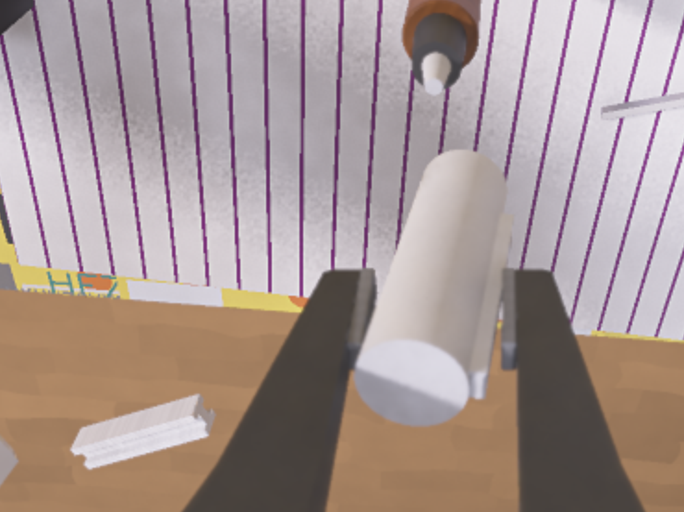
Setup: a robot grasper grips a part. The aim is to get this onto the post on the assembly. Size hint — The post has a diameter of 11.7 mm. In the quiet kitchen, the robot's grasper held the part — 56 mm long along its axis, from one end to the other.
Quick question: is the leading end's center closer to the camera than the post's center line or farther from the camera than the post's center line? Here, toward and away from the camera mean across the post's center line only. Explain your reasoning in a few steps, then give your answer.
Leading end at (464, 187), post at (433, 86)
Gap along the axis ≈ 19.1 mm
Pushed straight on, it lands at (467, 140)
Its miss has a component of 48.9 px farther from the camera
Scale that way ≈ 4.5 px/mm
Offset = 48.9 / 4.5 = 10.9 mm
So: farther
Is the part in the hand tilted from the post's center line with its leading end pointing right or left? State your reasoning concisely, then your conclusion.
Leading end at (464, 187)
50 mm back along its center line: (418, 356)
If it were straight, that would be at (453, 362)
The difference has a component of 35.1 px left
At about 6.8 px/mm, that's 35.1 / 6.8 = 5.2 mm
Its tail end leans asin(5.2 / 50) = 6° that way, so its leading end points right
So: right
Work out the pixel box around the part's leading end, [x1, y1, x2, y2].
[422, 148, 507, 224]
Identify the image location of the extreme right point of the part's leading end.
(507, 194)
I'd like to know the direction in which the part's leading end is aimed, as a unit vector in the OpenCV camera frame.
[0.10, -0.61, 0.79]
